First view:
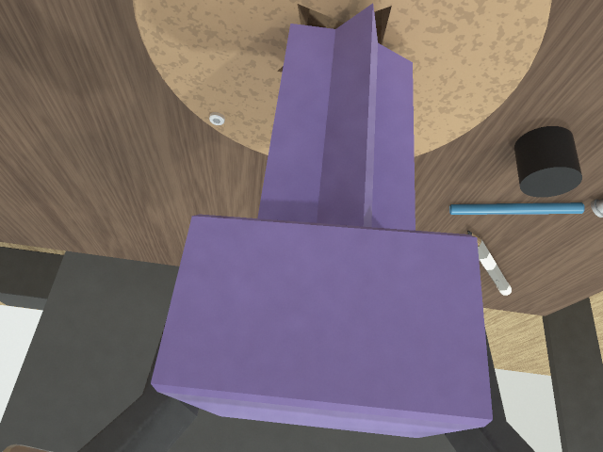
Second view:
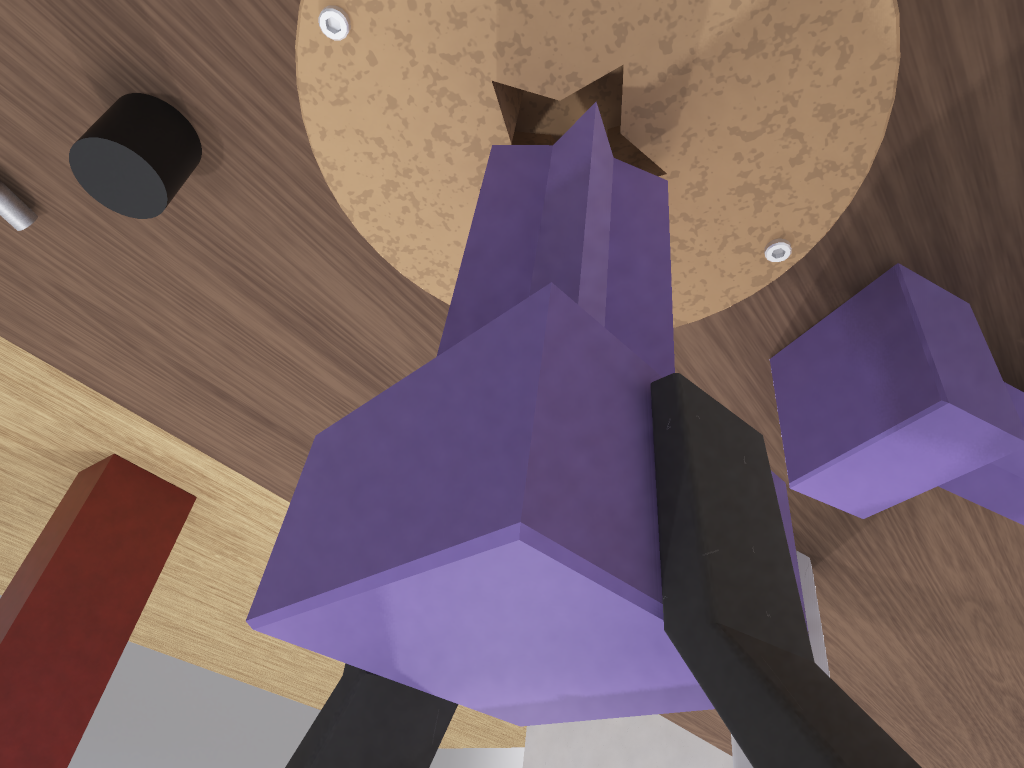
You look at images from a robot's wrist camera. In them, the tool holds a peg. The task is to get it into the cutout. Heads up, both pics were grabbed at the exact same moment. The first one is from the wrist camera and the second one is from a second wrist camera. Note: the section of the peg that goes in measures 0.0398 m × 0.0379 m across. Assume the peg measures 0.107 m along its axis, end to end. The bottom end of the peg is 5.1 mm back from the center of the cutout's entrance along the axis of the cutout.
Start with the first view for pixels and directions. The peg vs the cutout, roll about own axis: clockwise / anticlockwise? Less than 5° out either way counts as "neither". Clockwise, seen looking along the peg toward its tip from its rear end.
Anticlockwise

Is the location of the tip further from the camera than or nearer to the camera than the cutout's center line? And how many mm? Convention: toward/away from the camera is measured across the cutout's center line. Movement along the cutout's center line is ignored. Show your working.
The first view: tip at (345, 56), cutout at (341, 56)
The second view: tip at (574, 184), cutout at (567, 154)
Let g be the gap along the axis, d the offset away from the first view's camera, and s the offset to the right in the first view
s ≈ 1.3 mm
In the first view it looks -0.1 mm out along the axis: 0.66 g + 0.75 d = -0.1
In the second view it looks 6.2 mm out along the axis: 0.53 g - 0.57 d + 0.63 s = 6.2
Solving: g = 5.1 mm, d = -4.7 mm
Final answer: 4.7 mm nearer

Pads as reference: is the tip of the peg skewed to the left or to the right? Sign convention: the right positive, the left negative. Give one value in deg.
2

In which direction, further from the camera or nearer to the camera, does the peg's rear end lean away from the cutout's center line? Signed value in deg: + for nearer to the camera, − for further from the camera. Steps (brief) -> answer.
If it were straight, the peg would be seen about 41° from end-on
It's seen about 41° from end-on
Its rear end leans 41 - 41 = 0°
Final answer: 0

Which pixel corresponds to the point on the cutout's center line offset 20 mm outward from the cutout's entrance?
(337, 102)

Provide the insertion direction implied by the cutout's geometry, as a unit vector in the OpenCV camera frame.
[0.10, -0.88, 0.45]

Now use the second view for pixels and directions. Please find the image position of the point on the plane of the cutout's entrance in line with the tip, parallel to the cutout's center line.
(575, 171)

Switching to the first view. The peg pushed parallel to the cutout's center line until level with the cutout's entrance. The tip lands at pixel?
(346, 45)
